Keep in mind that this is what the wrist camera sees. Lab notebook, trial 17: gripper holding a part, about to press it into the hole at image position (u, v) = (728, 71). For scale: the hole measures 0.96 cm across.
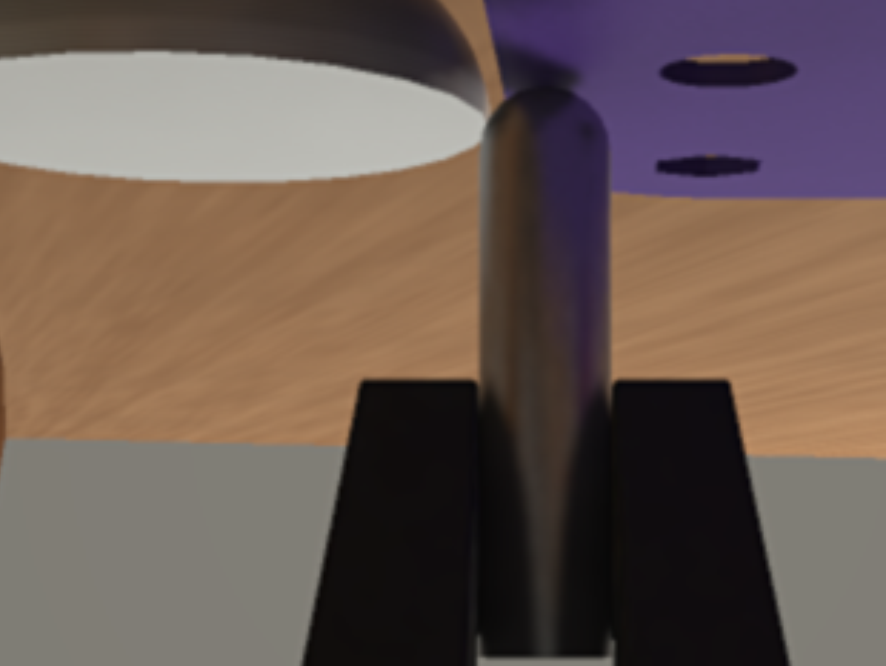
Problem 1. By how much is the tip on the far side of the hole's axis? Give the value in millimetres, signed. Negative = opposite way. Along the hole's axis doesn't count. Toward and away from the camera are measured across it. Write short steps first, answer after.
Tip at (544, 88), hole at (728, 71)
Gap along the axis ≈ 0.1 mm
Pushed straight in, it lands at (544, 86)
Its miss has a component of 13.1 px further from the camera
Scale that way ≈ 3.36 px/mm
Offset = 13.1 / 3.36 = 3.9 mm
Final answer: 3.9
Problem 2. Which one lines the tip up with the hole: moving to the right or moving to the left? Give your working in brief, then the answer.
Tip at (544, 88), hole at (728, 71)
Gap along the axis ≈ 0.1 mm
Pushed straight in, it lands at (544, 86)
Its miss has a component of 183.3 px to the left
Scale that way ≈ 14.33 px/mm
Offset = 183.3 / 14.33 = 12.8 mm
Final answer: right
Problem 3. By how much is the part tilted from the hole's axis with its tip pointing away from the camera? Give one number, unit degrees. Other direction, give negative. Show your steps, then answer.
If it were straight, the part would be seen about 77° from end-on
It's seen about 77° from end-on
Its tail end leans 77 - 77 = 0°
Final answer: 0
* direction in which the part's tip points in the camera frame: [0.00, -1.00, 0.08]
